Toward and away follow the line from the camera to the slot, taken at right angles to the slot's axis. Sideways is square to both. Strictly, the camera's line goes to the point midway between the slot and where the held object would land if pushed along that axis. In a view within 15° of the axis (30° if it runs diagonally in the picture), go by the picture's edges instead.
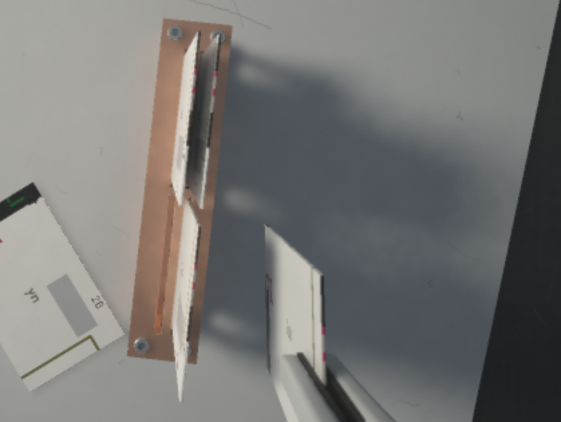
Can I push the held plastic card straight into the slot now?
No. Tilt the held plastic card's back end 2° right and 5° farther from the camera, pivoting on its tip. Roll it 6° clockwise, as seen from its back end. Move the held plastic card 33.3 mm left and 22.8 mm closer to the camera. Then slide it straight in.

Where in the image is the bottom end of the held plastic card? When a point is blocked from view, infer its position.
(266, 294)

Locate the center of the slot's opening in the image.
(165, 264)

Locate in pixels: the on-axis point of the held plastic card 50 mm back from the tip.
(292, 340)

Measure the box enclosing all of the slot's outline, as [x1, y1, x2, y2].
[154, 195, 175, 333]

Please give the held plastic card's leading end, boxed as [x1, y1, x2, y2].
[264, 227, 269, 363]

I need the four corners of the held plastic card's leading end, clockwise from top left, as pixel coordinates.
(264, 227), (267, 227), (269, 363), (266, 363)

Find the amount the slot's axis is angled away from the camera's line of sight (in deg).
16°

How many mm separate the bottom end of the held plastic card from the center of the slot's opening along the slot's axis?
8.1 mm

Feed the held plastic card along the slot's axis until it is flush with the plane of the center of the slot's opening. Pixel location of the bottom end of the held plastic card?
(262, 288)

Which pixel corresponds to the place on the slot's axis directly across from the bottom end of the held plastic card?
(165, 270)

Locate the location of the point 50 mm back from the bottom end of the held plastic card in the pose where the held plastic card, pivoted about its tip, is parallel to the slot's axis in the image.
(304, 352)
